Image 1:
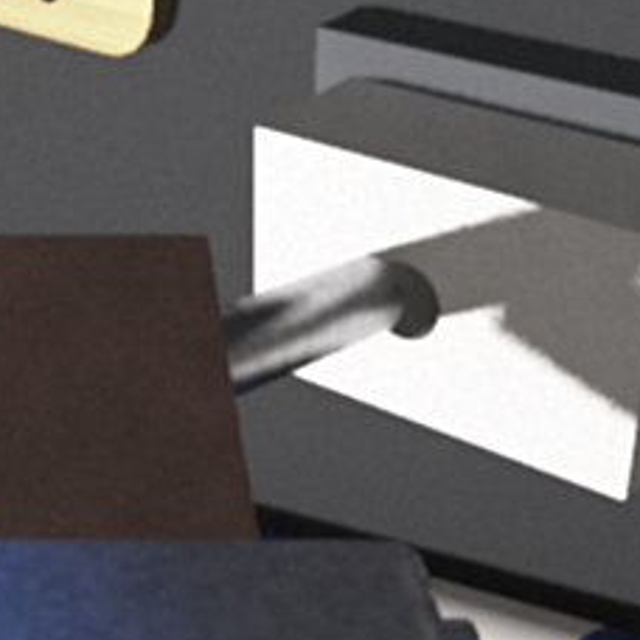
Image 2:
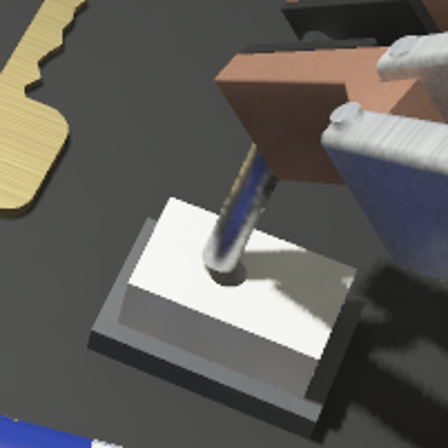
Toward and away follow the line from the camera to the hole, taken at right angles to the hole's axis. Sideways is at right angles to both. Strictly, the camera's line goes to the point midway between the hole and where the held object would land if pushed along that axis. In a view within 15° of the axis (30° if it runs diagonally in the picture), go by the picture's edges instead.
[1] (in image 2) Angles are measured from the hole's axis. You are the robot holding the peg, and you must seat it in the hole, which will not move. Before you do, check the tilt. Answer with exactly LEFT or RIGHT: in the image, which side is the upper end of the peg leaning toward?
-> RIGHT

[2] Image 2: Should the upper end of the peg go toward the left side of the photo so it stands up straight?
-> Yes

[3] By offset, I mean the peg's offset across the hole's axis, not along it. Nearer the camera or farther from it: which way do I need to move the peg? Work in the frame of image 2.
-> Nearer the camera.

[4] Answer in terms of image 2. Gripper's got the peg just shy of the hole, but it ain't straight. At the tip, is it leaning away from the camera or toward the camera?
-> Toward

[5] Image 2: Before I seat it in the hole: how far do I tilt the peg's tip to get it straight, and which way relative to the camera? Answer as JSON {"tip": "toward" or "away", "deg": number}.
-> {"tip": "away", "deg": 12}

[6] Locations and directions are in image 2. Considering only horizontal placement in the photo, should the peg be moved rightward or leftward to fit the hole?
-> It should be moved rightward.

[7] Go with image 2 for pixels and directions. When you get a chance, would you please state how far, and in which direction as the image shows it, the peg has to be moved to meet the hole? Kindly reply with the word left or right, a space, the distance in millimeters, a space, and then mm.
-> right 2.1 mm
